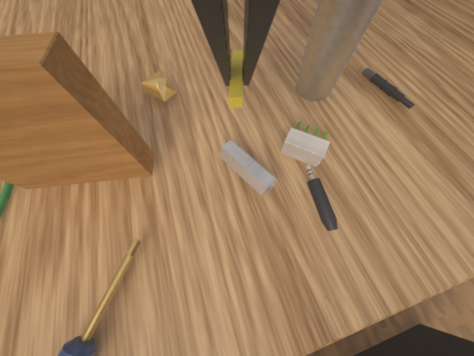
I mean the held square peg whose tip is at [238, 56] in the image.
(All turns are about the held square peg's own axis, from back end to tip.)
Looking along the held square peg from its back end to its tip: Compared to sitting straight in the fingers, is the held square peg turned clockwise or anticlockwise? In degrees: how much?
5° anticlockwise
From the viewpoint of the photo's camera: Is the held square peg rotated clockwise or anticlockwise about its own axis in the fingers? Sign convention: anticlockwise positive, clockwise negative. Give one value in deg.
5
